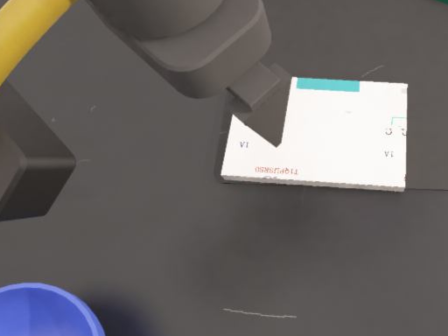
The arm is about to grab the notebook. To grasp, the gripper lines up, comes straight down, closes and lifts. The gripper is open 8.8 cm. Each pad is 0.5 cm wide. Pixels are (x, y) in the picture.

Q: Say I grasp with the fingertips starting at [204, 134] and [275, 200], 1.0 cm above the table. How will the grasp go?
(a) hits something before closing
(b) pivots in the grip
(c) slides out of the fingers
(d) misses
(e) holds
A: c
